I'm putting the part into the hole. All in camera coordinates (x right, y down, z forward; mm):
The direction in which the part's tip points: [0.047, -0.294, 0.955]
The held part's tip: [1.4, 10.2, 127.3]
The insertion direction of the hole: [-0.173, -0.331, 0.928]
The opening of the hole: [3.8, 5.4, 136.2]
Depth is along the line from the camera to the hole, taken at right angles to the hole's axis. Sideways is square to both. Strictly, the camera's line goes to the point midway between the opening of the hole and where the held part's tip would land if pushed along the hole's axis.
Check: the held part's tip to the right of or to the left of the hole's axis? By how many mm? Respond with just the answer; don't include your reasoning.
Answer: left, 4.4 mm
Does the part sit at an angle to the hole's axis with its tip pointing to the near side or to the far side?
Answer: far side
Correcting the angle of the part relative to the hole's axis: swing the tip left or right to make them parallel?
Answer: left
